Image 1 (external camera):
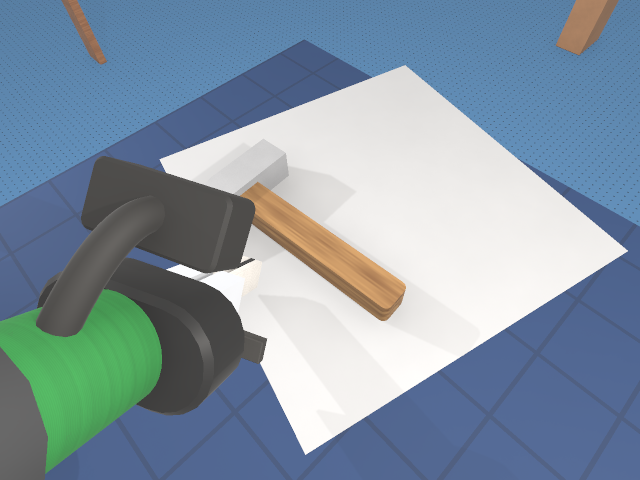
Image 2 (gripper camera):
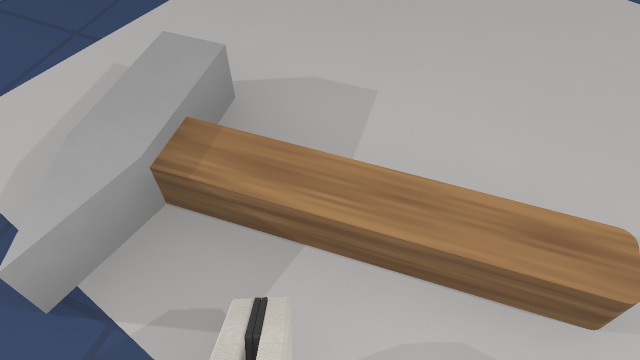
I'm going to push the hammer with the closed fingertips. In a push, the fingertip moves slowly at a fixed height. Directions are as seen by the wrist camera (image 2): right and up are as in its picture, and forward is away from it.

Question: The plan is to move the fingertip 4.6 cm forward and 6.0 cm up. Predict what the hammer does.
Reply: It slides, and turns counterclockwise by about 40° (seen from above).

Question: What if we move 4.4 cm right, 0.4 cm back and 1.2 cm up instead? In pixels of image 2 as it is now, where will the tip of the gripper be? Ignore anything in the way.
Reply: (426, 292)

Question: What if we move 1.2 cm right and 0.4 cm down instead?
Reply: (307, 348)
